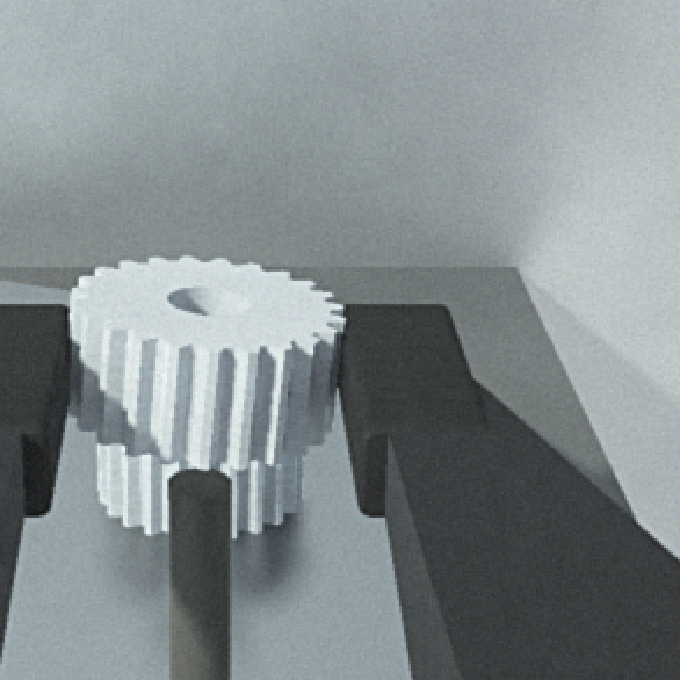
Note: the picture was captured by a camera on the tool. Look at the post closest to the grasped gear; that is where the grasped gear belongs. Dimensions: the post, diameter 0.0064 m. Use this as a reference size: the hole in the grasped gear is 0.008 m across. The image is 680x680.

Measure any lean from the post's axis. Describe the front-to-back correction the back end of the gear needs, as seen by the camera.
Leaning toward the camera
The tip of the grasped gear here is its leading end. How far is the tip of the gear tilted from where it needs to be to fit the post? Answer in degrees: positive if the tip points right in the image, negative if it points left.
-4.7°
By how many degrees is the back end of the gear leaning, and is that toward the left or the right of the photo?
4.7°, toward the right.
